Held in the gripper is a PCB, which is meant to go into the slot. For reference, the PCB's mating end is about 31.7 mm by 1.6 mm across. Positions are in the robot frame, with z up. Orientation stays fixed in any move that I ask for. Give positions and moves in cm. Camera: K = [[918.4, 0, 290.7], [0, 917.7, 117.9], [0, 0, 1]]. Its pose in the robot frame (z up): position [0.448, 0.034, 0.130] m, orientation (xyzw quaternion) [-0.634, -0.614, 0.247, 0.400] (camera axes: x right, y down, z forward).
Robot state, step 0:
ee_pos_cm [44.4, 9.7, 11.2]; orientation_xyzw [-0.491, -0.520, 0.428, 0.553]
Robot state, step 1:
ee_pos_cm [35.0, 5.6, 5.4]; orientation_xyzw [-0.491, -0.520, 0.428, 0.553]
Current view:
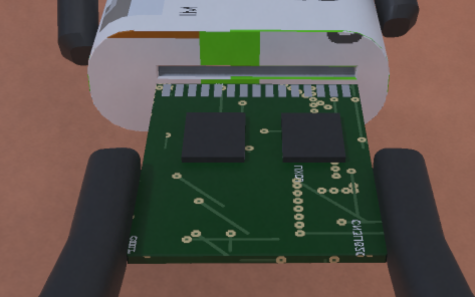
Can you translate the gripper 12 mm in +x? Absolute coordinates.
[36.2, 5.6, 5.4]
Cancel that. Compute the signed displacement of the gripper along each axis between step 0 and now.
[-9.4, -4.1, -5.8]
